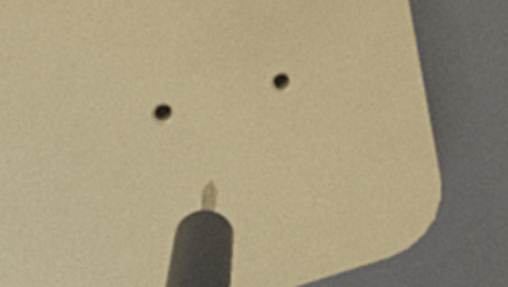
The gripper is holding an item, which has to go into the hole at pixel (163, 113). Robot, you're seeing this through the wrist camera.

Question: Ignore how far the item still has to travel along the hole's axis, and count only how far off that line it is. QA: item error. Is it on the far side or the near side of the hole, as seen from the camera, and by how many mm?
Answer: Far side, 6.9 mm
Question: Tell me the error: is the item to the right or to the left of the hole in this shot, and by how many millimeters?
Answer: To the right, 7.1 millimeters
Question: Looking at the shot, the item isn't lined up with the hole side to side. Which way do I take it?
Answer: Left
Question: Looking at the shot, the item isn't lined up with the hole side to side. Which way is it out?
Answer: Right
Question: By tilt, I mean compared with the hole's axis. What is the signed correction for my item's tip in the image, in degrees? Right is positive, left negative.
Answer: -10.1°
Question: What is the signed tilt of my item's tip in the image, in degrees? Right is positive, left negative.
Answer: 10.1°
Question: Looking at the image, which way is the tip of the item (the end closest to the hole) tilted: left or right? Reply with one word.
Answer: right
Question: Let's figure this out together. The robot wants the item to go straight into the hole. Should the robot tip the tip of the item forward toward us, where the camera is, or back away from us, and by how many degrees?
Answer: Back away from us, 5.2 degrees.
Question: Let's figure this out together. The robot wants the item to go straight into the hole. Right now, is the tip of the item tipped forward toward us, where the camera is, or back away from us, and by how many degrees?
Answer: Forward toward us, 5.2 degrees.
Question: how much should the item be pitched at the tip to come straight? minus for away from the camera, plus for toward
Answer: -5.2°
